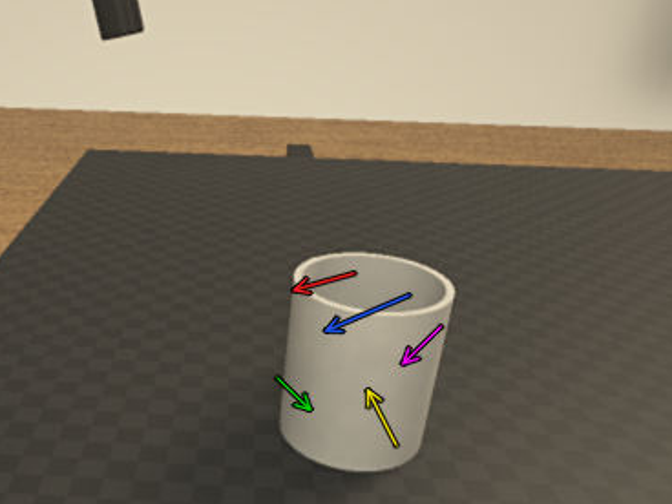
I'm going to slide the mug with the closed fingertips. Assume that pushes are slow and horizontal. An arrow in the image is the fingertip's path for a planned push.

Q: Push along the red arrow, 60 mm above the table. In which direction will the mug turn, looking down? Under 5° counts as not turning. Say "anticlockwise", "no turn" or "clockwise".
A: anticlockwise
